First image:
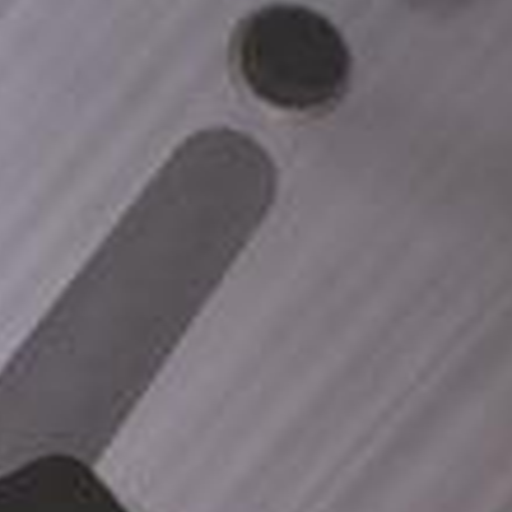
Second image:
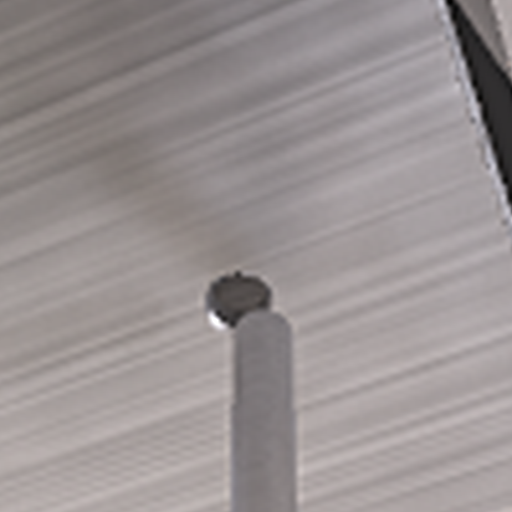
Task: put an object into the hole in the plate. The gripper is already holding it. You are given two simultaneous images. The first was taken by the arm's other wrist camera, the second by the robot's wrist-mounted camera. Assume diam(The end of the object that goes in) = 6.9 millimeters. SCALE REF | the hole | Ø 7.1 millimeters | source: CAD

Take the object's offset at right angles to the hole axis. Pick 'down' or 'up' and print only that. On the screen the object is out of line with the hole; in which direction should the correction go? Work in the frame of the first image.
up
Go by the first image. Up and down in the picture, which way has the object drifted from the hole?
Down
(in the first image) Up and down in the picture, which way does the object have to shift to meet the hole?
Up
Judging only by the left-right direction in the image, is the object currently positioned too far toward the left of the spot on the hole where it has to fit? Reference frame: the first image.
Yes
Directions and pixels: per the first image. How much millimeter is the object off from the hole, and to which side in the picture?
1 mm to the left
